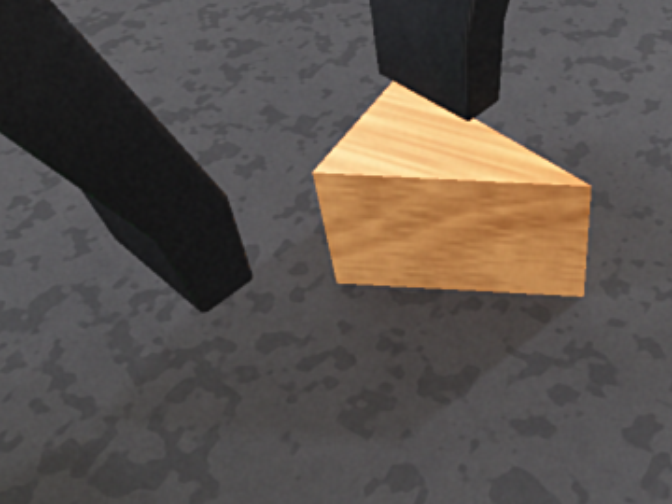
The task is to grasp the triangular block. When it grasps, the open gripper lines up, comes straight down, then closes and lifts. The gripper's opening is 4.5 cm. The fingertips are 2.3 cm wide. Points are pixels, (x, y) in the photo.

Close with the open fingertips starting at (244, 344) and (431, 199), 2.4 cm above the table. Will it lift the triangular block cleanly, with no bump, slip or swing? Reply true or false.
false
